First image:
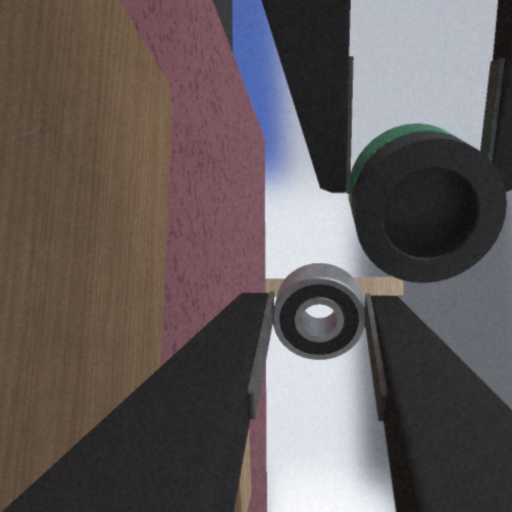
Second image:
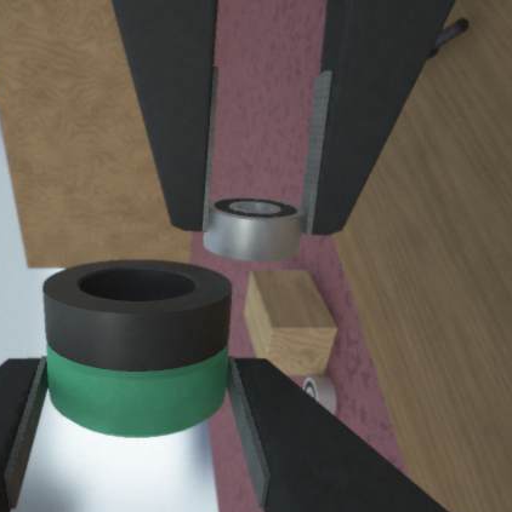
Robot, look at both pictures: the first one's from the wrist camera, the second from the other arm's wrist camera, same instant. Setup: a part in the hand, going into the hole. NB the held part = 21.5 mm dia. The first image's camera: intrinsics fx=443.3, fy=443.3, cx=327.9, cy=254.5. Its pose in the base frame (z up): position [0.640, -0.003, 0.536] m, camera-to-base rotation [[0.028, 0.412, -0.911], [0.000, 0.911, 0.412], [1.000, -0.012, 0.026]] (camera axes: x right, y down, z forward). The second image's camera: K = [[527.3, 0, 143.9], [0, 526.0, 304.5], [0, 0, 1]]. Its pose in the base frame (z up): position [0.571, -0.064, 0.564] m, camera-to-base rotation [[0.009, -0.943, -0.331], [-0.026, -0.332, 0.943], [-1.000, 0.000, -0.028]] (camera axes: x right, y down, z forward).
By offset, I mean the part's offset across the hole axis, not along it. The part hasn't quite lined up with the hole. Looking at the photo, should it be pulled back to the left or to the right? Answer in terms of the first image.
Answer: It should be pulled back to the right.
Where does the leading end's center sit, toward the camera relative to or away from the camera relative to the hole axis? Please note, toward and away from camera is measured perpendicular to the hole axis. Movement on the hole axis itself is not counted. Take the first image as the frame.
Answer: Away
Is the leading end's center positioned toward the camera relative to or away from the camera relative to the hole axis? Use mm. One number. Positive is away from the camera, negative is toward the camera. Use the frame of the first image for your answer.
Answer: 13
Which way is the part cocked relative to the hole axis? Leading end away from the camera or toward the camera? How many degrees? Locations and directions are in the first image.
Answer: 5.2° away
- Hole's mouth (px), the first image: (430, 215)
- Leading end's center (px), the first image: (319, 303)
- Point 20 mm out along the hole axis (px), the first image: (455, 250)
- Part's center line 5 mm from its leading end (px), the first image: (319, 312)
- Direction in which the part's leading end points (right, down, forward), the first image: [-0.01, -0.34, 0.94]
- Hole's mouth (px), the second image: (137, 282)
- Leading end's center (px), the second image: (250, 246)
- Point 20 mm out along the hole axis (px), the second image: (137, 174)
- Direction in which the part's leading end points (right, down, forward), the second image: [-0.03, 0.91, 0.41]
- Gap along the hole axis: 2 mm
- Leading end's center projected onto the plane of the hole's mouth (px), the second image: (249, 254)
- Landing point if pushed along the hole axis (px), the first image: (319, 299)
